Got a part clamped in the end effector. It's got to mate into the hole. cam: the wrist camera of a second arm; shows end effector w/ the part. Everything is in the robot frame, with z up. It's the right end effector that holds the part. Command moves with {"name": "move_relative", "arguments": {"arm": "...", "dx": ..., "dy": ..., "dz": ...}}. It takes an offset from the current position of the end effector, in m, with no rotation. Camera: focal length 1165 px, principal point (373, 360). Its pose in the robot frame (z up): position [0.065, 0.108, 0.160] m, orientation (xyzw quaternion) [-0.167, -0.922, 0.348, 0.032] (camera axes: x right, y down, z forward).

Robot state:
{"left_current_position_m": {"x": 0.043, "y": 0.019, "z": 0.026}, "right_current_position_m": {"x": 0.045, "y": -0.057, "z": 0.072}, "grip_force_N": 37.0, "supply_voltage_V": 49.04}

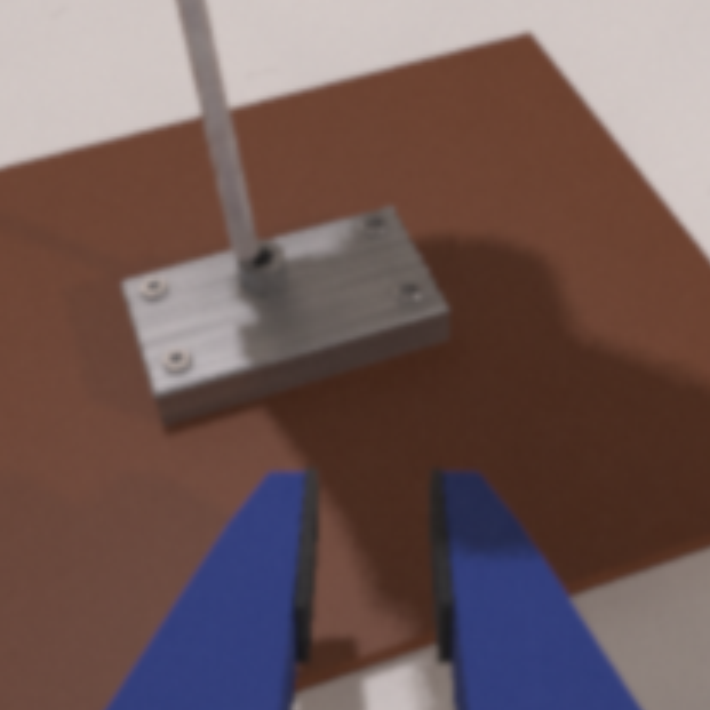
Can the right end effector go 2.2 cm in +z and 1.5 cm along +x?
{"name": "move_relative", "arguments": {"arm": "right", "dx": 0.015, "dy": 0.000, "dz": 0.022}}

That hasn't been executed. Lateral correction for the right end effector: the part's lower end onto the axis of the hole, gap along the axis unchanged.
{"name": "move_relative", "arguments": {"arm": "right", "dx": -0.002, "dy": 0.000, "dz": 0.000}}

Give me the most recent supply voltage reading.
49.04 V
